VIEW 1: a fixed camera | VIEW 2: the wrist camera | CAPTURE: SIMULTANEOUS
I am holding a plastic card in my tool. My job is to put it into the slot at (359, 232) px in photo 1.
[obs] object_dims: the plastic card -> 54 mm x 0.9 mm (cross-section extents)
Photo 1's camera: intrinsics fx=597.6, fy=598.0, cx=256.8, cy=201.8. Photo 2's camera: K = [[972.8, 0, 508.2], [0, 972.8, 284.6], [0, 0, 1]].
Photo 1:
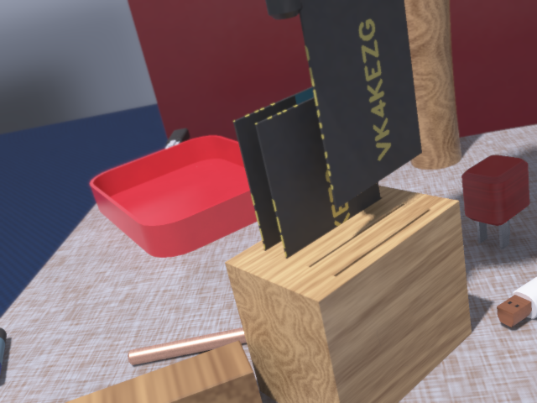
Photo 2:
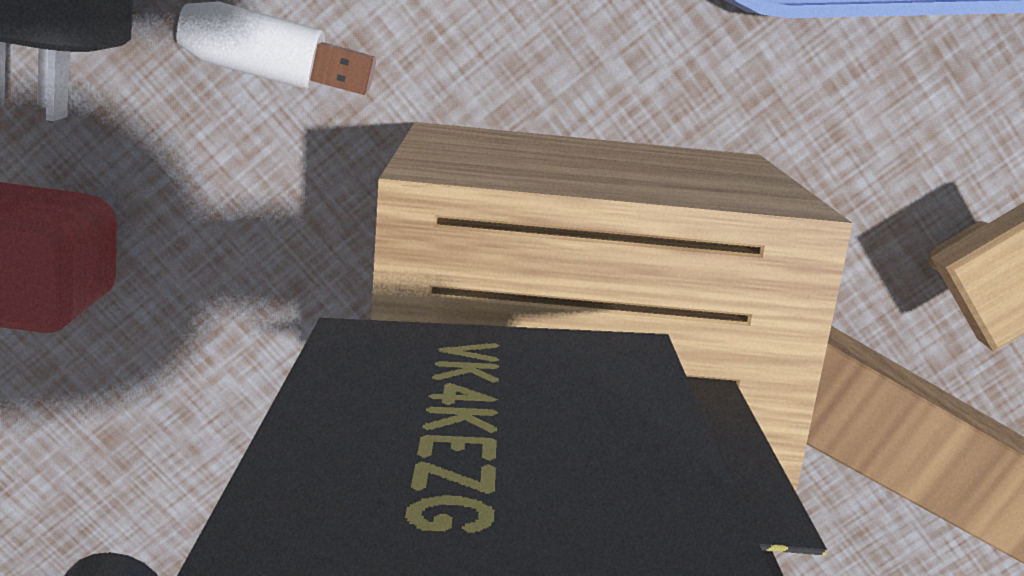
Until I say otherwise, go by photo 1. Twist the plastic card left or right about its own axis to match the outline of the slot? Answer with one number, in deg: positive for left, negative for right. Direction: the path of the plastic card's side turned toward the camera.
3

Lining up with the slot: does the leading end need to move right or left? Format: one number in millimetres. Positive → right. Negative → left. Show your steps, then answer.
Leading end at (381, 179), slot at (359, 232)
Gap along the axis ≈ 15.0 mm
Pushed straight in, it lands at (386, 214)
Its miss has a component of 29.5 px right
Scale that way ≈ 2.66 px/mm
Offset = 29.5 / 2.66 = 11.1 mm
So: -11.1

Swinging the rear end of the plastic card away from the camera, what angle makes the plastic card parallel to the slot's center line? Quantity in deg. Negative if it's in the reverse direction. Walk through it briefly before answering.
If it were straight, the plastic card would be seen about 67° from end-on
It's seen about 67° from end-on
Its rear end leans 67 - 67 = 0°
So: 0

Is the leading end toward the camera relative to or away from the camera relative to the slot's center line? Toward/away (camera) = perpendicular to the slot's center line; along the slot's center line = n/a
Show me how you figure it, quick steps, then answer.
Photo 1: leading end at (381, 179), slot at (359, 232)
Photo 2: leading end at (494, 328), slot at (590, 305)
Let g be the gap along the axis, d the offset away from photo 1's camera, and s the offset to the right in photo 1
s ≈ 11.1 mm
In photo 1 it looks 18.6 mm out along the axis: 0.89 g + 0.46 d - 0.01 s = 18.6
In photo 2 it looks -15.3 mm across the axis (right is positive): -0.91 d - 0.41 s = -15.3
Solving: g = 14.9 mm, d = 11.8 mm
So: Away
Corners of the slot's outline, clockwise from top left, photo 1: (310, 264), (401, 203), (403, 204), (312, 264)
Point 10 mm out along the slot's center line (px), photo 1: (355, 208)
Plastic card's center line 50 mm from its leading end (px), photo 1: (362, 47)
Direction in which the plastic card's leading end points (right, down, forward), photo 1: [0.22, 0.90, 0.39]
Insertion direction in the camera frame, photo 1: [0.22, 0.90, 0.39]
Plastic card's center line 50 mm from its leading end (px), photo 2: (486, 492)
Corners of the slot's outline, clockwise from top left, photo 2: (437, 288), (742, 315), (741, 322), (437, 295)
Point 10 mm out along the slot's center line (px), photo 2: (595, 325)
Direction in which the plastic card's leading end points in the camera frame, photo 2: [0.00, -0.31, 0.95]
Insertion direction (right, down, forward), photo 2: [0.00, -0.31, 0.95]
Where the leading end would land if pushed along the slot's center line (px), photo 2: (495, 297)
